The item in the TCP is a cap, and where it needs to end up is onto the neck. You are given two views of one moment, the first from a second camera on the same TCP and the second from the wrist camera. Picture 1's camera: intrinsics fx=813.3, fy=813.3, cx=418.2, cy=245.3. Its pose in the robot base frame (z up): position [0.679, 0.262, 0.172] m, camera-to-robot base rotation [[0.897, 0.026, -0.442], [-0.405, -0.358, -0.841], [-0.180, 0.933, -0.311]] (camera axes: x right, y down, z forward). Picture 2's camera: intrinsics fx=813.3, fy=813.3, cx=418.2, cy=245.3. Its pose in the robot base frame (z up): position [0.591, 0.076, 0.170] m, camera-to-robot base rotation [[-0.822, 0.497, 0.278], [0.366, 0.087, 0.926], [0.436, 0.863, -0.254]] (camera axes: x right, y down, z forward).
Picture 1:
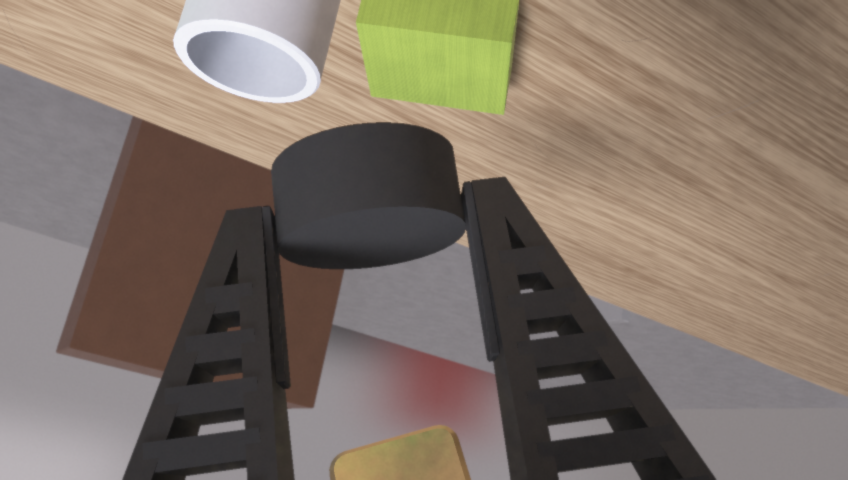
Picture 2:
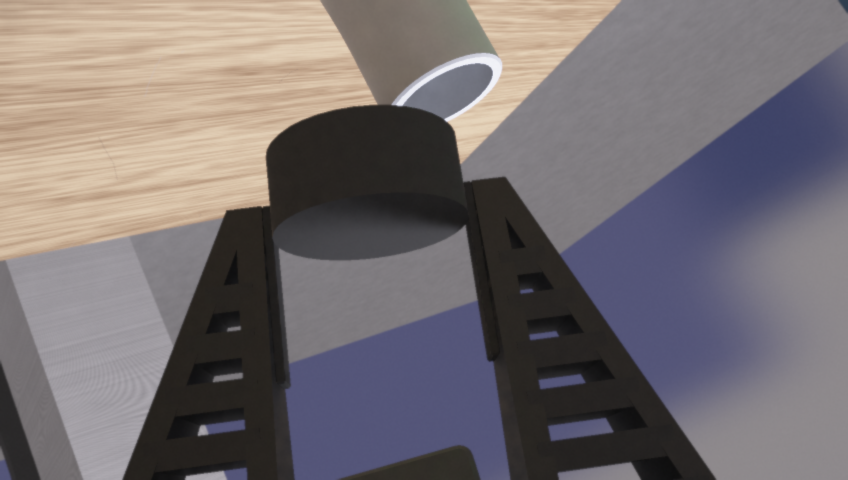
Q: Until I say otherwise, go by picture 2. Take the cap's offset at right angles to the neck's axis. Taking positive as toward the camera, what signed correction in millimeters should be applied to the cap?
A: -13.1 mm
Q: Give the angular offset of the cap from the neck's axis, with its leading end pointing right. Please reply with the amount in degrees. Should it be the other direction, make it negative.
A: +18
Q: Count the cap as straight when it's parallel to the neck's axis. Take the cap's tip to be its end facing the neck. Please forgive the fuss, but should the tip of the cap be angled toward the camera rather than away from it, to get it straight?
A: Yes
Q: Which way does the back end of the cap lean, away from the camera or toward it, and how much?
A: Toward the camera, 5 degrees.
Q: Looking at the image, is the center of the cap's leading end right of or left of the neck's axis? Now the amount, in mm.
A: left, 14.1 mm
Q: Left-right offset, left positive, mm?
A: 14.1 mm
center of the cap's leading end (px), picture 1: (363, 163)
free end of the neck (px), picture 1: (247, 66)
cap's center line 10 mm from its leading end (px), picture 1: (371, 229)
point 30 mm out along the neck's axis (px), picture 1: (186, 280)
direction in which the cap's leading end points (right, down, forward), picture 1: [-0.13, -0.95, 0.30]
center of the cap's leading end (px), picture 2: (361, 149)
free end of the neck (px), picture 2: (445, 96)
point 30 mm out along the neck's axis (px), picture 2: (539, 268)
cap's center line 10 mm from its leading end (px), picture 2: (370, 218)
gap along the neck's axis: 6.6 mm
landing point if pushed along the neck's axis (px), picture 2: (341, 109)
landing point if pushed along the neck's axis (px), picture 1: (372, 121)
